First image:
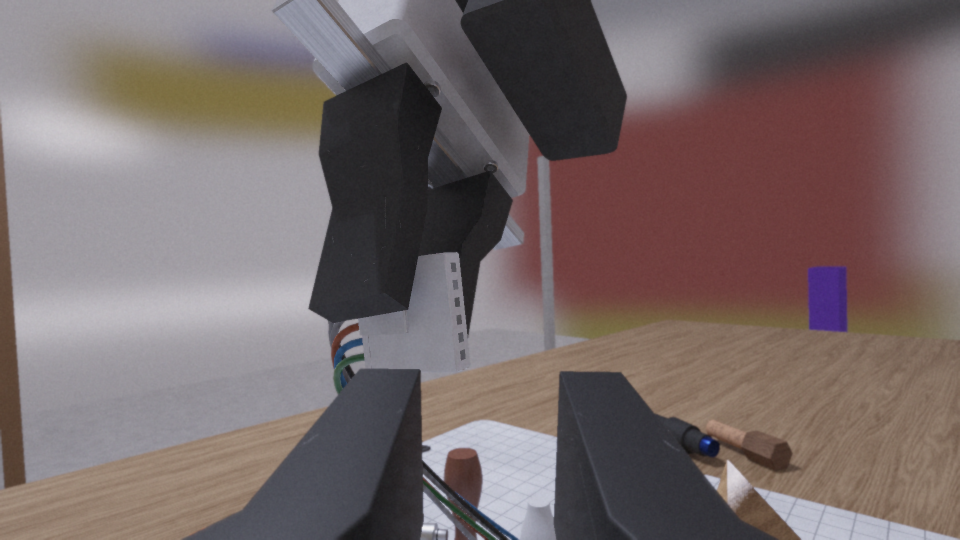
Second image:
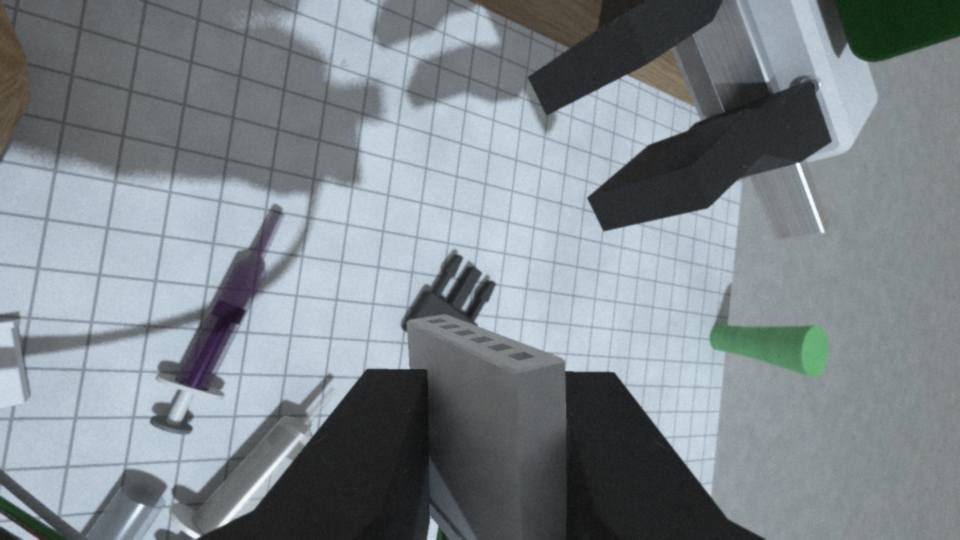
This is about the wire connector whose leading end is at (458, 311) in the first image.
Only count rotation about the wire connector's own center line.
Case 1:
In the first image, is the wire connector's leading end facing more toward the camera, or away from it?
Toward

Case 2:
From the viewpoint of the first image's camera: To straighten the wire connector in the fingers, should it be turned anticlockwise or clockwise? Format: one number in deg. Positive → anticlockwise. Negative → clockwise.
-31.9

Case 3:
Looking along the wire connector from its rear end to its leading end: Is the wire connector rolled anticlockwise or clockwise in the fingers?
Clockwise
